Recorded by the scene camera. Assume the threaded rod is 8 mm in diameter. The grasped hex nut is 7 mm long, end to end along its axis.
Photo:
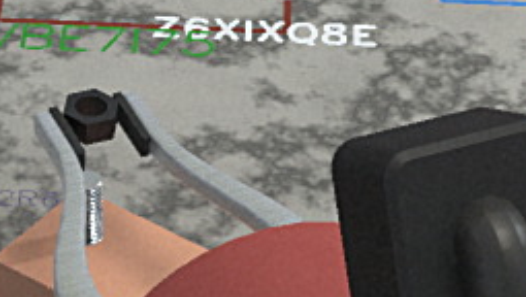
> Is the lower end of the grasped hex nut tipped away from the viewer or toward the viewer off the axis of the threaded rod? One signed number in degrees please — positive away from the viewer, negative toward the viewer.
0.8
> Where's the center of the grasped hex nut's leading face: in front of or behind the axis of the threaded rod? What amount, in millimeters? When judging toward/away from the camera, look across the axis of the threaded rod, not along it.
Behind, 1 mm
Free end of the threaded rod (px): (86, 178)
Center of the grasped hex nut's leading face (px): (90, 127)
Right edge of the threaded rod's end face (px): (102, 178)
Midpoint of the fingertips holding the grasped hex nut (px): (84, 108)
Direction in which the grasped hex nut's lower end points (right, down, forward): [-0.05, 0.73, 0.68]
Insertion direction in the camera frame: [-0.01, 0.74, 0.67]
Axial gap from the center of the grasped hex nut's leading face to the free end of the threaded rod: 15 mm
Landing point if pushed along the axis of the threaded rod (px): (90, 176)
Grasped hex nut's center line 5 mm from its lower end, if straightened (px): (89, 111)
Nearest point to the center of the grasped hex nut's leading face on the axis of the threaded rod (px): (86, 130)
